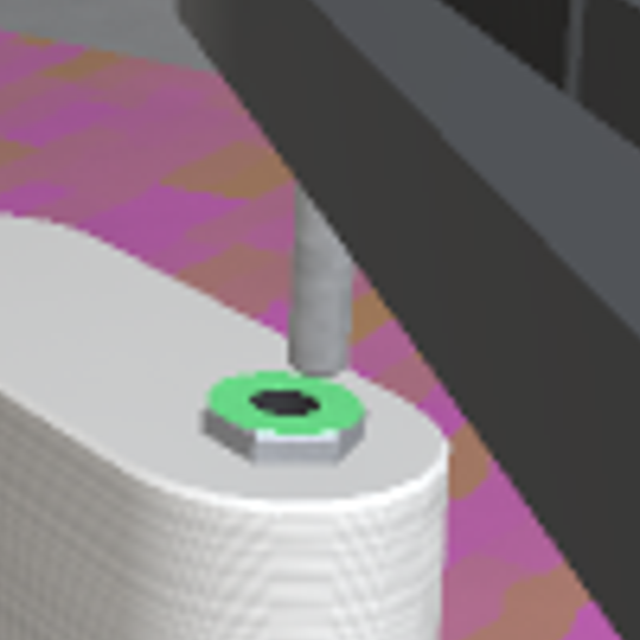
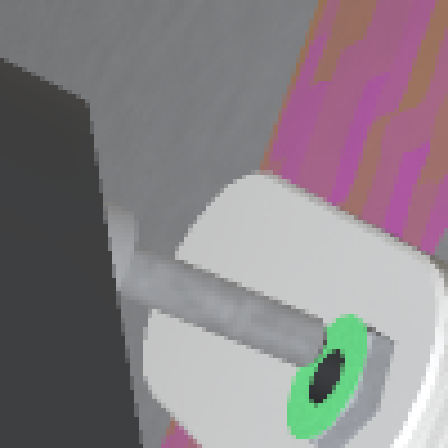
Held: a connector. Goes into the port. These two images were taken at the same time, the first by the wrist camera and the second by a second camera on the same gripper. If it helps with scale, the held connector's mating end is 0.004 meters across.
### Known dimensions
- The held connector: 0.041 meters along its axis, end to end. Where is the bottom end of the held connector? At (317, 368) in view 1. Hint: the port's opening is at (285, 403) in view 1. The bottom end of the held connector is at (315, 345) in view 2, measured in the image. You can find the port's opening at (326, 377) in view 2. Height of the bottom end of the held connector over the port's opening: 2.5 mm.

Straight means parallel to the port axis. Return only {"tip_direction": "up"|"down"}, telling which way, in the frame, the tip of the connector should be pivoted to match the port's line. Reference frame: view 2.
{"tip_direction": "down"}
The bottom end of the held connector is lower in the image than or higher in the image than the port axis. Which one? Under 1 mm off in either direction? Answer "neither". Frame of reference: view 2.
Higher
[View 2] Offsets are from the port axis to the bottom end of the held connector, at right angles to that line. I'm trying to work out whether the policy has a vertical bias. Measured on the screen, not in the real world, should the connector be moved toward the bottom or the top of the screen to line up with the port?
Bottom
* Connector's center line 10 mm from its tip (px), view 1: (324, 234)
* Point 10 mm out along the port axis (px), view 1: (290, 264)
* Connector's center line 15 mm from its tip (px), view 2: (144, 275)
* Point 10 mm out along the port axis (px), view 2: (215, 323)
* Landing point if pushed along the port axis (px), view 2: (342, 358)
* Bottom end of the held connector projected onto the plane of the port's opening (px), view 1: (315, 402)
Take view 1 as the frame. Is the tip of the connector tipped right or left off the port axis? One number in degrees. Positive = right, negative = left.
-1
